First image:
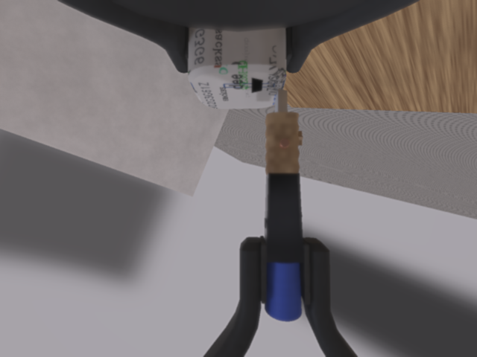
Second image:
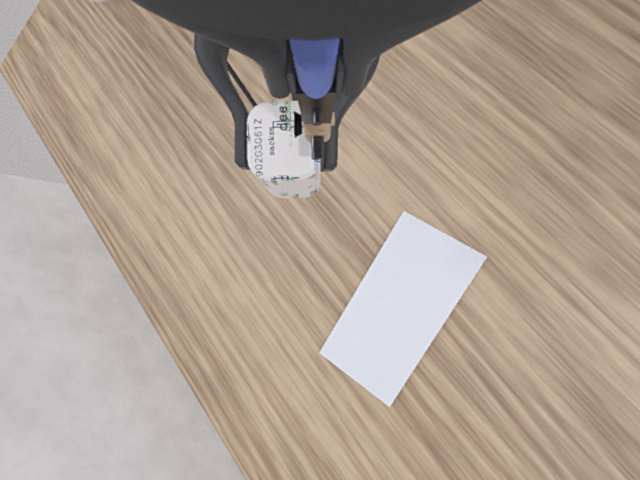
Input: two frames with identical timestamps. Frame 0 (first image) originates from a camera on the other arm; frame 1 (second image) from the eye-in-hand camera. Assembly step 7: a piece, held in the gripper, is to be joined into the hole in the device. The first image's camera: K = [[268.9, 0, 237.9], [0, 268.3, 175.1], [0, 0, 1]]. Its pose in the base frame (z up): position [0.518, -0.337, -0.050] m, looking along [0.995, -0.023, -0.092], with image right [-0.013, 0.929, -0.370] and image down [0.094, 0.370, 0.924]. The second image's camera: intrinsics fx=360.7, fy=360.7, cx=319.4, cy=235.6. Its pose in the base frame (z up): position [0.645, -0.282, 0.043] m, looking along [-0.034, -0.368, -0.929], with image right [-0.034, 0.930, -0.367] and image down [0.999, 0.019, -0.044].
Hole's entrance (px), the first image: (257, 85)
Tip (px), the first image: (281, 95)
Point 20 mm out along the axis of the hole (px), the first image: (257, 150)
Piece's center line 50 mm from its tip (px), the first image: (282, 258)
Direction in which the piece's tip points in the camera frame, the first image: [0.01, -1.00, 0.09]
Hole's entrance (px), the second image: (298, 124)
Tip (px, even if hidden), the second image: (317, 131)
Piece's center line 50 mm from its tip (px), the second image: (315, 68)
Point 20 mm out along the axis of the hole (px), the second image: (294, 104)
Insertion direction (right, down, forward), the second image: [0.00, 0.03, 1.00]
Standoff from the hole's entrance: 1.6 mm
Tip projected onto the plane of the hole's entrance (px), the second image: (317, 133)
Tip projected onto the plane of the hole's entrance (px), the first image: (281, 90)
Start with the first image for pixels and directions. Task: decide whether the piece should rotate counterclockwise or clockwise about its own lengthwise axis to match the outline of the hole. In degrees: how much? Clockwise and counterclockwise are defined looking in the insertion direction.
0°
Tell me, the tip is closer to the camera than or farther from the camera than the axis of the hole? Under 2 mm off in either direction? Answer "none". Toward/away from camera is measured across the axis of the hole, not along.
Farther
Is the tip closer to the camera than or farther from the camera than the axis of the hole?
Farther
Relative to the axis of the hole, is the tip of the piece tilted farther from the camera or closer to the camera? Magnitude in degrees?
0°
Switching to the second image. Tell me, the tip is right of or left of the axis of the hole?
Right
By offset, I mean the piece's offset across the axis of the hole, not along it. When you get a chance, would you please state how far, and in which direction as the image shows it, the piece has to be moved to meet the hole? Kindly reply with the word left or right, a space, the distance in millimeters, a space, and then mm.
left 7.3 mm
